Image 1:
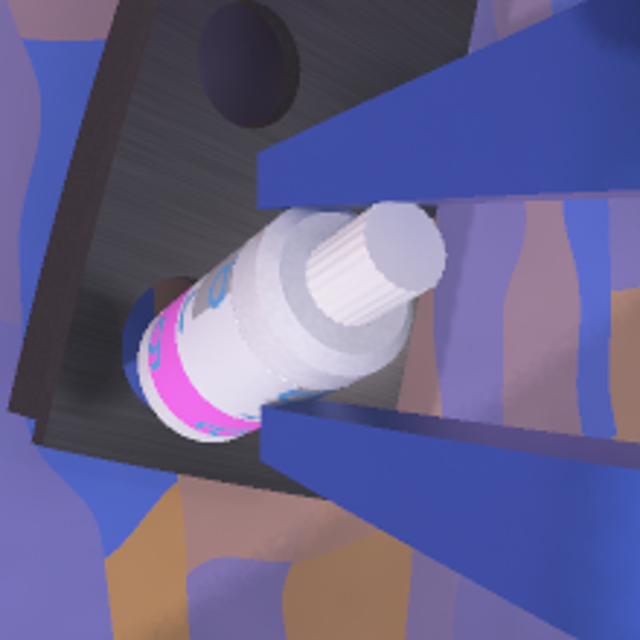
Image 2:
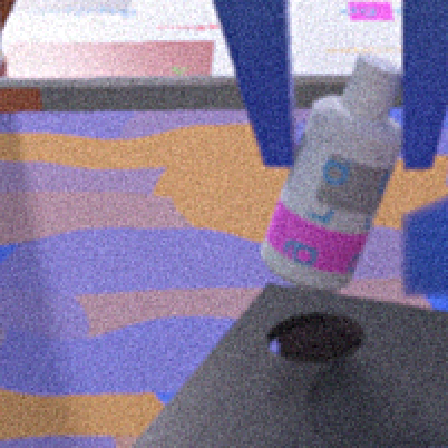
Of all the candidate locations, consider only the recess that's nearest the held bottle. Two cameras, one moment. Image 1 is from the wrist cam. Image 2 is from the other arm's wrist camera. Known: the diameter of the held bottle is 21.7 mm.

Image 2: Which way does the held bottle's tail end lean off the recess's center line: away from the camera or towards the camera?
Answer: away
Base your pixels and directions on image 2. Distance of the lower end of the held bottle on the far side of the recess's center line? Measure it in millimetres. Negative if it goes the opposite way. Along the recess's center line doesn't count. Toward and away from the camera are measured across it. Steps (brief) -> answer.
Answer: Image 2: leading end at (302, 274), recess at (316, 336)
Image 1: leading end at (200, 374), recess at (181, 346)
Let g be the gap along the axis, d the offset away from image 2's camera, and s the offset to the right in image 2
s ≈ -2.4 mm
In image 2 it looks 14.7 mm out along the axis: 0.85 g + 0.52 d = 14.7
In image 1 it looks 3.4 mm out along the axis: 0.57 g - 0.8 d - 0.21 s = 3.4
Solving: g = 13.6 mm, d = 6.1 mm
Answer: +6.1
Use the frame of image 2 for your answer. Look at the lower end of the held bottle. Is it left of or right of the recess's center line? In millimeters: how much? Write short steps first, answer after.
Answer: Leading end at (302, 274), recess at (316, 336)
Gap along the axis ≈ 13.5 mm
Pushed straight in, it lands at (305, 324)
Its miss has a component of 10.1 px left
Scale that way ≈ 4.31 px/mm
Offset = 10.1 / 4.31 = 2.3 mm
Answer: left, 2.3 mm
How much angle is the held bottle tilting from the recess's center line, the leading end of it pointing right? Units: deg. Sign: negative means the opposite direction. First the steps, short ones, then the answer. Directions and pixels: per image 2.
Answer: Leading end at (302, 274)
50 mm back along its center line: (377, 75)
If it were straight, that would be at (291, 69)
The difference has a component of 85.7 px right
At about 4.65 px/mm, that's 85.7 / 4.65 = 18.4 mm
Its tail end leans asin(18.4 / 50) = 22° that way, so its leading end points left
Answer: -22
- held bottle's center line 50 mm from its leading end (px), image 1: (390, 254)
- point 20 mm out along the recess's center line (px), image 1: (257, 355)
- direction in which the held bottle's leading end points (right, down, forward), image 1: [-0.56, 0.33, 0.77]
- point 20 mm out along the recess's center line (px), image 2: (312, 261)
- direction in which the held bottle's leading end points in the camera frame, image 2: [-0.39, 0.86, 0.33]
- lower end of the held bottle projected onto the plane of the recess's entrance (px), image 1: (151, 366)
